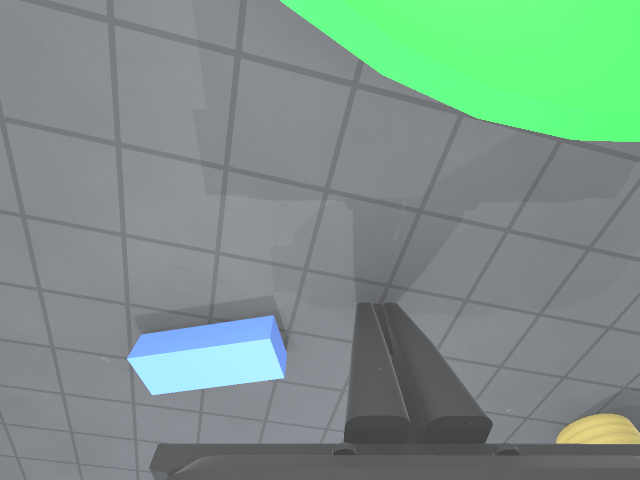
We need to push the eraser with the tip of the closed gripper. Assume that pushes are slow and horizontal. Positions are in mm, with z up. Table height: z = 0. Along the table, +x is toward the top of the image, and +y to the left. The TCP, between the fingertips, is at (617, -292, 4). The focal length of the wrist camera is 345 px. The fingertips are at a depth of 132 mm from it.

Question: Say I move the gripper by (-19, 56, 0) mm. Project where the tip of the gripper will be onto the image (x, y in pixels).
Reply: (235, 345)

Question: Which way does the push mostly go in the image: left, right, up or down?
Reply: left

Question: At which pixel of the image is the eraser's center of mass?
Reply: (211, 356)

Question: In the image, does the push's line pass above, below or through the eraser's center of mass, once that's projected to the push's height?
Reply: Through it

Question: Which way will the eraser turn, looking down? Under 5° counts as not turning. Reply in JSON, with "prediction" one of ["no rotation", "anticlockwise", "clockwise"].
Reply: {"prediction": "no rotation"}

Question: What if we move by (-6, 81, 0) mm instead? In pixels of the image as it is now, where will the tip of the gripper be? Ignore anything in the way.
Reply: (168, 323)
